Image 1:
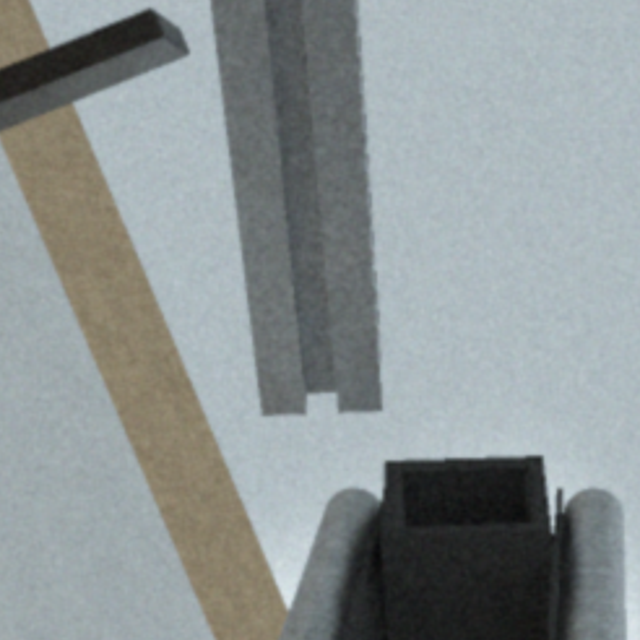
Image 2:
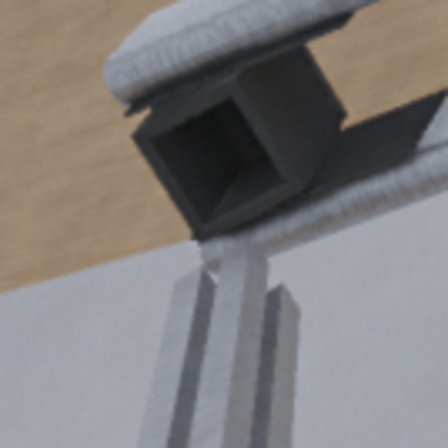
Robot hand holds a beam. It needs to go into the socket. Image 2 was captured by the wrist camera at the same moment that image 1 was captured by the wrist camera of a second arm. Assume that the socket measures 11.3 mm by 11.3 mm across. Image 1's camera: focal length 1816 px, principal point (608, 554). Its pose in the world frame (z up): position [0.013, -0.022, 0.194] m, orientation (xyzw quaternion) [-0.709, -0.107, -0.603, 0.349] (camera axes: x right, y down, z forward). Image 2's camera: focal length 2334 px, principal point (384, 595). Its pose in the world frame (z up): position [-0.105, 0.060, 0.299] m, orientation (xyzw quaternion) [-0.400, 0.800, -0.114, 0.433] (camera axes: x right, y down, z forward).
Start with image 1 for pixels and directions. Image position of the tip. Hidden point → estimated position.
(323, 377)
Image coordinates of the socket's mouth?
(465, 493)
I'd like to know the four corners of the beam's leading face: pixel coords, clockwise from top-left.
(266, 345), (381, 341), (382, 411), (261, 416)
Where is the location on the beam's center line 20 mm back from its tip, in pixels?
(303, 172)
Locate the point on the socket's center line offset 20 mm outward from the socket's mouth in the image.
(457, 278)
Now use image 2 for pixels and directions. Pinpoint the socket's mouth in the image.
(216, 163)
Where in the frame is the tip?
(238, 295)
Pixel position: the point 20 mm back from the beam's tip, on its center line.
(229, 353)
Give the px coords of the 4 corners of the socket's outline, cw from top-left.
(149, 142), (231, 97), (285, 184), (203, 226)
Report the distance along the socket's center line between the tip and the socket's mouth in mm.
10.7 mm
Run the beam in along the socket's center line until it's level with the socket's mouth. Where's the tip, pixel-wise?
(260, 256)
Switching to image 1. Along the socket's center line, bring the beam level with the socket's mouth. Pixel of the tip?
(331, 489)
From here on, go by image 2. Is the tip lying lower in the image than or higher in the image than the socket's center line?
Lower
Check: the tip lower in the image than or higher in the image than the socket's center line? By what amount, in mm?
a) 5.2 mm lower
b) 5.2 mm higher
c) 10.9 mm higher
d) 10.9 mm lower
d
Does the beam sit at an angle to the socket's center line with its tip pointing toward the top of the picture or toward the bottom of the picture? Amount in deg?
7° down
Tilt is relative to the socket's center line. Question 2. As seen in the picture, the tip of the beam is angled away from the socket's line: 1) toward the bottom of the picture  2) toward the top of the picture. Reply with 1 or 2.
1
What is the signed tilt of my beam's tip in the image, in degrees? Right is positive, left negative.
-12°
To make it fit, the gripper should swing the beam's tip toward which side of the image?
Right
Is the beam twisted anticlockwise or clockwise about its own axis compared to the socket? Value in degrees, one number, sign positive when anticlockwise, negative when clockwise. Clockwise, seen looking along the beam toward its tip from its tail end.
1
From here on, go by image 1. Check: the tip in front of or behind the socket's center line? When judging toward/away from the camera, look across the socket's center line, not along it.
Behind
